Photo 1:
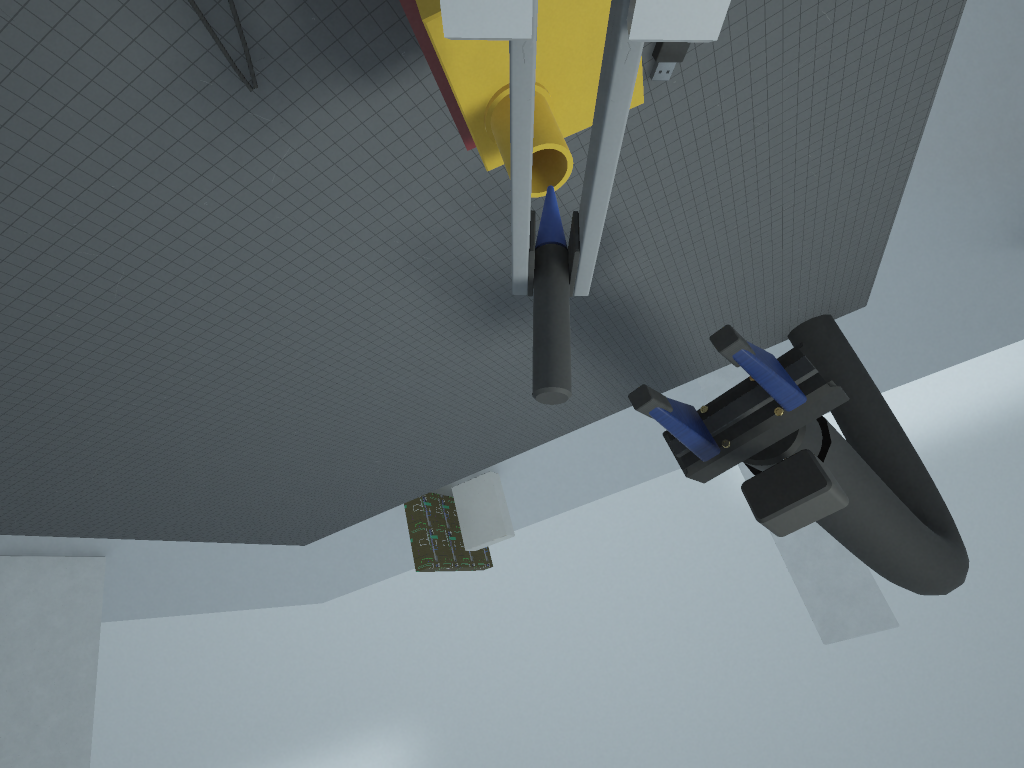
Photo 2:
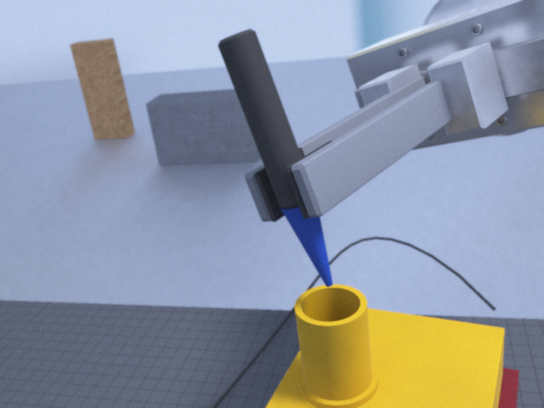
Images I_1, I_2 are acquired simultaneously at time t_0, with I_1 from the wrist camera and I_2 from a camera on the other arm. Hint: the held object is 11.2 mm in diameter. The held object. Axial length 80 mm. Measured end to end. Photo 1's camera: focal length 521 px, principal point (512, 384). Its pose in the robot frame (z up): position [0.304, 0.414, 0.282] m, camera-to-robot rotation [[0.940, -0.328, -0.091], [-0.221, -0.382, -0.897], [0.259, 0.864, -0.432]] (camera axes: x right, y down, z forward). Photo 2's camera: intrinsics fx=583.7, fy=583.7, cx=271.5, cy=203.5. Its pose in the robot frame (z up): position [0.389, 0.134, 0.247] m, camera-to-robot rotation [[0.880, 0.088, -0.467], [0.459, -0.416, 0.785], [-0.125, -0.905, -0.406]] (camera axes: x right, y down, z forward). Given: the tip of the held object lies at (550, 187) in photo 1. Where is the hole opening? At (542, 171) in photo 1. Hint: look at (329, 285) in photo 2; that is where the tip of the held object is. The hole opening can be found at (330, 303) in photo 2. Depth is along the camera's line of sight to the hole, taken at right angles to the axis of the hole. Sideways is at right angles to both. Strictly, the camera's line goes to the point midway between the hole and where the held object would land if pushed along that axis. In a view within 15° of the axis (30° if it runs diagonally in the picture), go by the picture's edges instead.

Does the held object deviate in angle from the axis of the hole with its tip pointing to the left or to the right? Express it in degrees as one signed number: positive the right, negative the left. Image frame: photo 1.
+16
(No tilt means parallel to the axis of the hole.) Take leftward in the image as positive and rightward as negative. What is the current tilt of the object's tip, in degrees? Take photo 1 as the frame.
-16°
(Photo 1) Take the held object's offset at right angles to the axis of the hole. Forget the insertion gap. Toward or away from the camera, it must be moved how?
Toward the camera
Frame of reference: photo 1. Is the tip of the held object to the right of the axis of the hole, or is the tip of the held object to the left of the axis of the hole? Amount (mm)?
0.6 mm right
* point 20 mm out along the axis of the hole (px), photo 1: (558, 212)
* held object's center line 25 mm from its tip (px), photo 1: (550, 244)
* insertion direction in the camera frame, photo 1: [-0.26, -0.86, 0.43]
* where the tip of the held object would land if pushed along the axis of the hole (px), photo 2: (331, 305)
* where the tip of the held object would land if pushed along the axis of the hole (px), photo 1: (544, 172)
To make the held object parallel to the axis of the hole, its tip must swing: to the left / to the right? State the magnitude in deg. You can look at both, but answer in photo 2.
14° left
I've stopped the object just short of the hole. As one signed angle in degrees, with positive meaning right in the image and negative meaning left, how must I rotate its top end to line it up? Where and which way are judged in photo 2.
14°
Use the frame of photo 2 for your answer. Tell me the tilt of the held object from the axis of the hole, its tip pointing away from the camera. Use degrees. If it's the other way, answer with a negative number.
-9
